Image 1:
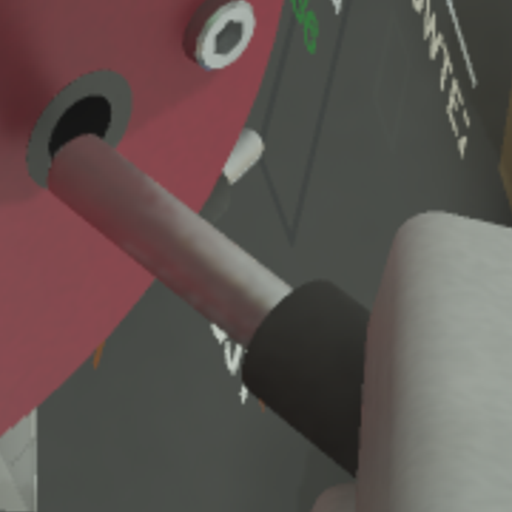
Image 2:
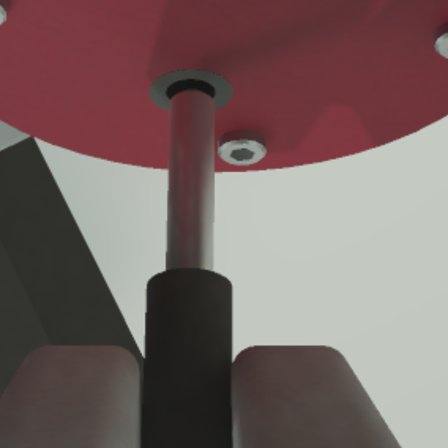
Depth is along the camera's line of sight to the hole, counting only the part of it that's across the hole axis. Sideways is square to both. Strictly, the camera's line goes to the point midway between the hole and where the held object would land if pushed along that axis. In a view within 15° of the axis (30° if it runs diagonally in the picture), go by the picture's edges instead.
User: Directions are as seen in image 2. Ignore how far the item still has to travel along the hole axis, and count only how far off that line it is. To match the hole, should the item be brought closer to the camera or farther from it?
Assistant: Farther

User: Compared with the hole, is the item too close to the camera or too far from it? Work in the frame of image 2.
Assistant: Too close

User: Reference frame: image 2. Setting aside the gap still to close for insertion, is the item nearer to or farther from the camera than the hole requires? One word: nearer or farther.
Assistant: nearer
